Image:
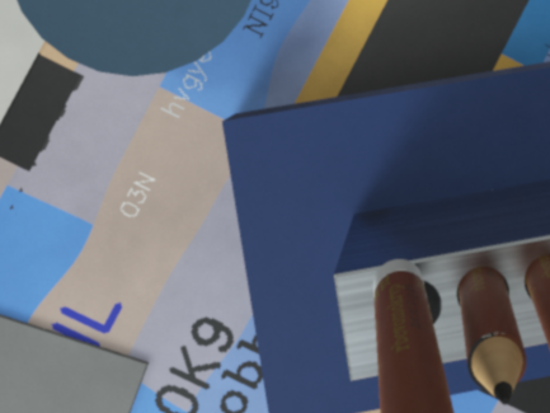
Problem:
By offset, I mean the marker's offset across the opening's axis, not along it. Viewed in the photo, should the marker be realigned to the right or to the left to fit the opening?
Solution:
Right
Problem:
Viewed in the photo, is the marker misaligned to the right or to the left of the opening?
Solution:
Left
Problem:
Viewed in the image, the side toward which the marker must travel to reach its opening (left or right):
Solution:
Right
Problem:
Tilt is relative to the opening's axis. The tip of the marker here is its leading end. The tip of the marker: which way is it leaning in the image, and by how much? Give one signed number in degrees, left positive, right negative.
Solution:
5°
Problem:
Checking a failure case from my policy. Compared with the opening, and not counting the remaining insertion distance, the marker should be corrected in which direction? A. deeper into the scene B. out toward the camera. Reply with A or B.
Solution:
A
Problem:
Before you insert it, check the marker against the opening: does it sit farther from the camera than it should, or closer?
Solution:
Closer
